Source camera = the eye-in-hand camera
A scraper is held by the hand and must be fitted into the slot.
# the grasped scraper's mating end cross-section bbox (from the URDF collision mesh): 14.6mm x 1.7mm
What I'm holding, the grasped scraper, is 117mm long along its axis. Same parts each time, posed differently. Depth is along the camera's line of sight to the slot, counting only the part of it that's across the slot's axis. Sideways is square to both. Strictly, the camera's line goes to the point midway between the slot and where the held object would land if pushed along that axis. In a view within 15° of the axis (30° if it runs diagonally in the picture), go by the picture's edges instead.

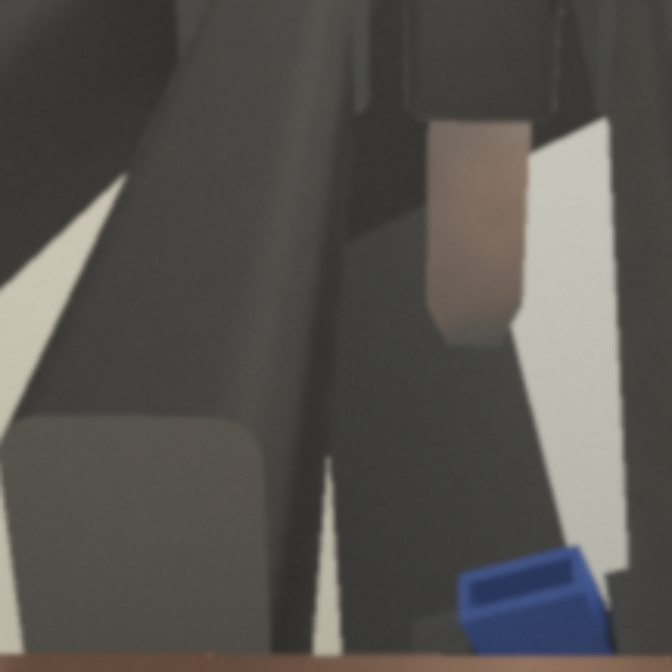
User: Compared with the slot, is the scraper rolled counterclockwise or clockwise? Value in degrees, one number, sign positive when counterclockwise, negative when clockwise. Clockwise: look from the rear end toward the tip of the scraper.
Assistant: 0.0

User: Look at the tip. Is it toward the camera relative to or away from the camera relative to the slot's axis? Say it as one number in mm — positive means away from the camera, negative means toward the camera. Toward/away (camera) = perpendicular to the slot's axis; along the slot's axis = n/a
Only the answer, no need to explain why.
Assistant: 12.4

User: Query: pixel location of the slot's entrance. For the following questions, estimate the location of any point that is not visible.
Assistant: (520, 582)

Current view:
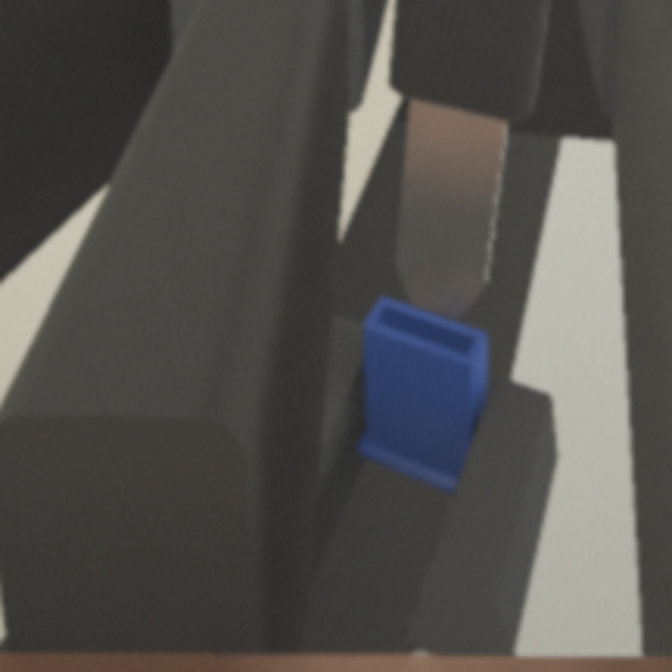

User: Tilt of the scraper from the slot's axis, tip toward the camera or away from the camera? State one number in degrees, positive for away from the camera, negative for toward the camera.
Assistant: 1.0

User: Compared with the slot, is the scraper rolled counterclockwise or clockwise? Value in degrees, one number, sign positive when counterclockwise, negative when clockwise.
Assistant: 9.1

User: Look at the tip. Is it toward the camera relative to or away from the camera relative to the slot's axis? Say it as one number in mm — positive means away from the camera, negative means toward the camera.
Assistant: 0.1

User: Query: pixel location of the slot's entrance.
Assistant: (425, 330)

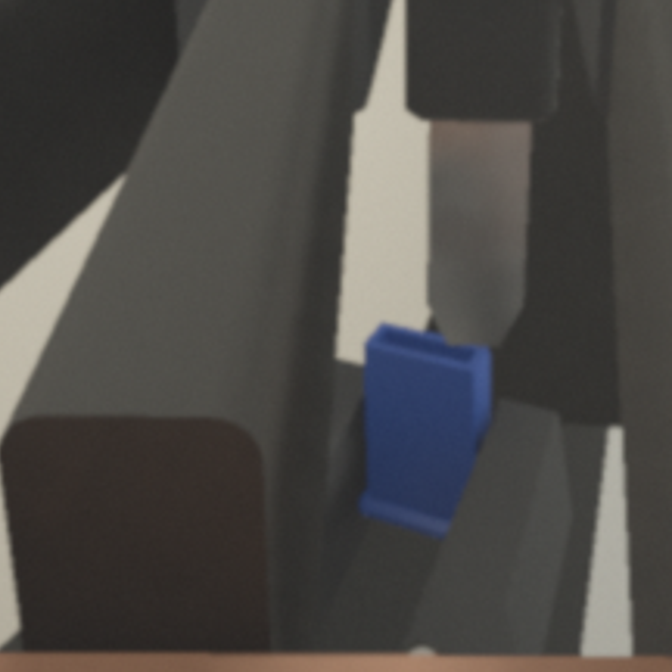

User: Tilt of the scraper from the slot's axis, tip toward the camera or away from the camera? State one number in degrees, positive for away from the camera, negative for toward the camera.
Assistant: 11.7

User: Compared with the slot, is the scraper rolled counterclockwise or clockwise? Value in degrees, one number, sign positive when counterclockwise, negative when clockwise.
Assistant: 22.6

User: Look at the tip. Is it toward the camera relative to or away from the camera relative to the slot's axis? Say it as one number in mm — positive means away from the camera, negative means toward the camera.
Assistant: -5.2

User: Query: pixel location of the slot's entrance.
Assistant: (425, 345)

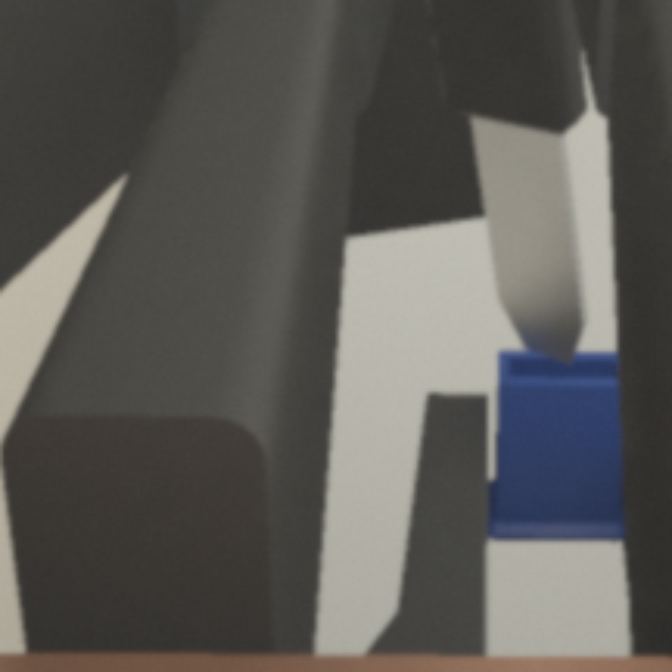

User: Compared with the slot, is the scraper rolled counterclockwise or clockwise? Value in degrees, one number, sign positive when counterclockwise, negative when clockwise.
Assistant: -32.0

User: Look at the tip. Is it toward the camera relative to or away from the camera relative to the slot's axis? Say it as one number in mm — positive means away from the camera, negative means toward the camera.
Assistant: -0.4

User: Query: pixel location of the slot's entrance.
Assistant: (562, 367)

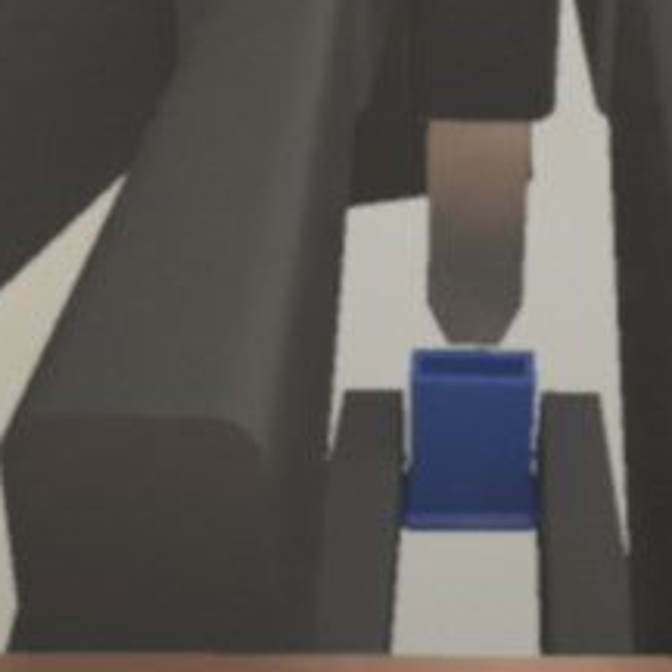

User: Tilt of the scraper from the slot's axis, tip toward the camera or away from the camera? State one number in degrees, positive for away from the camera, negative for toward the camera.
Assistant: 0.0

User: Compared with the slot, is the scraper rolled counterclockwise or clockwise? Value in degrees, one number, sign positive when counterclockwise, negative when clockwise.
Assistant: 0.0

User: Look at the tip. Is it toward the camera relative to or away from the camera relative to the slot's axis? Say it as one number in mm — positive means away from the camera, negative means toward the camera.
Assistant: 0.0

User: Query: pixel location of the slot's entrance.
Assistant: (473, 366)

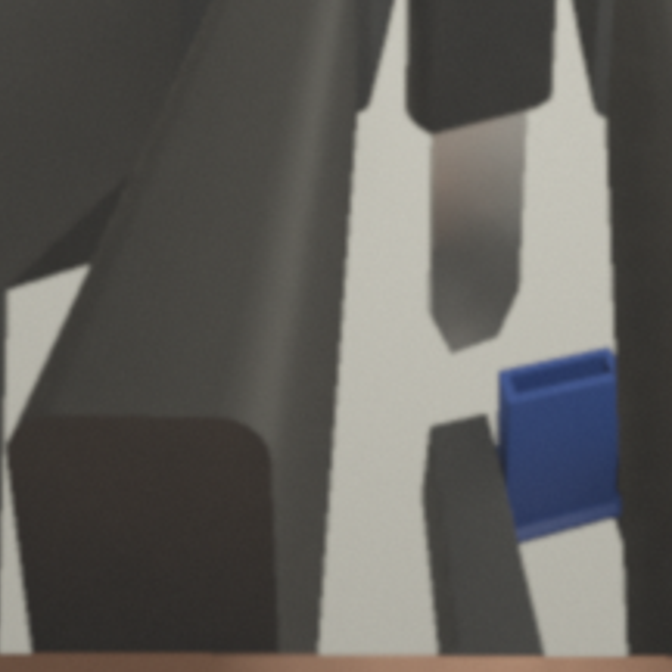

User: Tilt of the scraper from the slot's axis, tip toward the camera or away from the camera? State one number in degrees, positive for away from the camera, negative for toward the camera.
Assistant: 0.0

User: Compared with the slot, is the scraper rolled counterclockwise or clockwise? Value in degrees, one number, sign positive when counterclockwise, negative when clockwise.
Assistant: 9.8

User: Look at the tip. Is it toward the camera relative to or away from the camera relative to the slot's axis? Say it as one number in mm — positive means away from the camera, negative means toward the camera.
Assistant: -5.1

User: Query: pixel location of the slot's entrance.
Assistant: (561, 374)

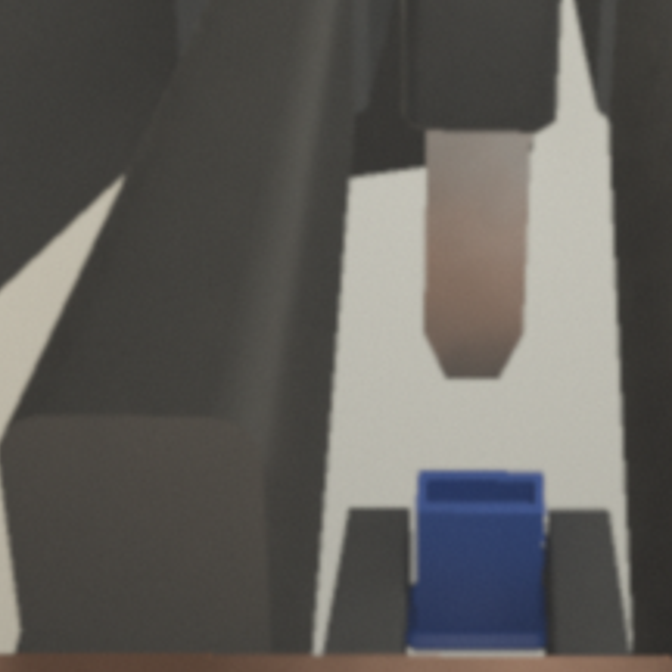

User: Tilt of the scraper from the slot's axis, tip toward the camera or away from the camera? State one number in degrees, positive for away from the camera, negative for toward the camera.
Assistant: -7.3

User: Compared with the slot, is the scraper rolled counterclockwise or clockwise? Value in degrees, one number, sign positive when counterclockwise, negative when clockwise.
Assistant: 0.0

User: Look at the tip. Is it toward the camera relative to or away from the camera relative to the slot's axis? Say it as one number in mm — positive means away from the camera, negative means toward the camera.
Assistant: 1.5

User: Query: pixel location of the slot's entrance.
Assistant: (480, 491)

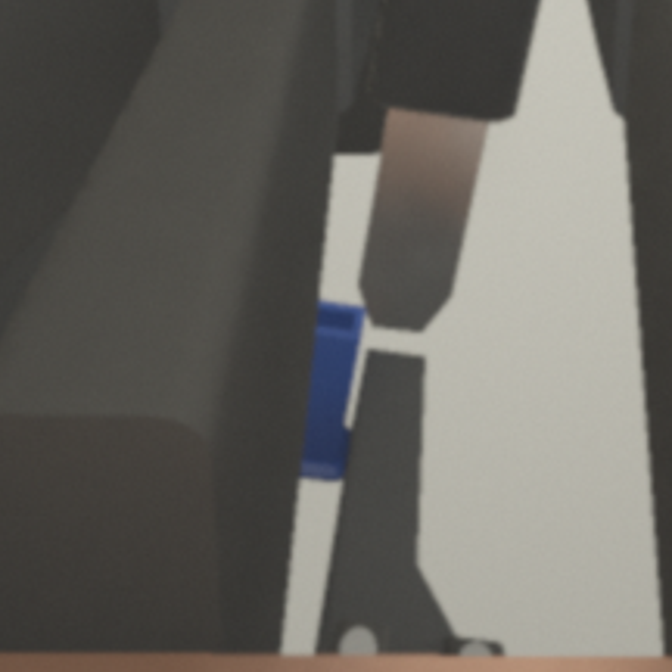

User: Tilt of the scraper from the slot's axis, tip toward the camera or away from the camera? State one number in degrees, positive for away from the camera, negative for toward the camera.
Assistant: 0.0

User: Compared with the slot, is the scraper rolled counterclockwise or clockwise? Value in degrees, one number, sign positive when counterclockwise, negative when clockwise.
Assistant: 1.8

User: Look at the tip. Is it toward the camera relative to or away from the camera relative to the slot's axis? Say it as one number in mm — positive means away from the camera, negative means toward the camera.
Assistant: -0.8

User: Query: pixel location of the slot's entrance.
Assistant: (301, 314)
